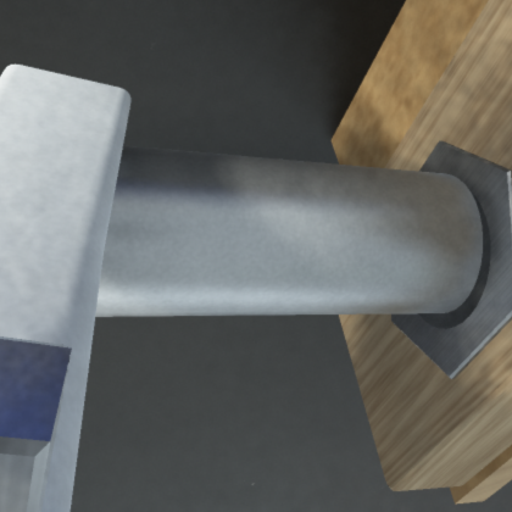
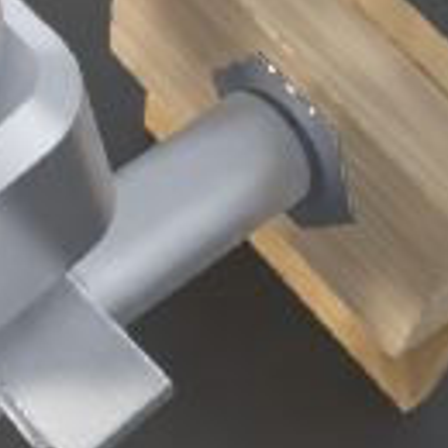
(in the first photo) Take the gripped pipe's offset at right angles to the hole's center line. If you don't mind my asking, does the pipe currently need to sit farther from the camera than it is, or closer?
farther

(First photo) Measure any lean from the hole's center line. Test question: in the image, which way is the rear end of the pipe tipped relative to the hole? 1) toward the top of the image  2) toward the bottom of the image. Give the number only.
2

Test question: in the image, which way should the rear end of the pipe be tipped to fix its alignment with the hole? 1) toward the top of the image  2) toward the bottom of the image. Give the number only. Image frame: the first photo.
1

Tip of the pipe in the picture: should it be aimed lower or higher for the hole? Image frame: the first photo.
lower

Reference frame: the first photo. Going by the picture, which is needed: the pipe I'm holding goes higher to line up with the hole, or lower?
lower

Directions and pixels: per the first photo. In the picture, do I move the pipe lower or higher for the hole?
Move it lower in the picture.

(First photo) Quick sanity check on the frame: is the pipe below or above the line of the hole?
Above
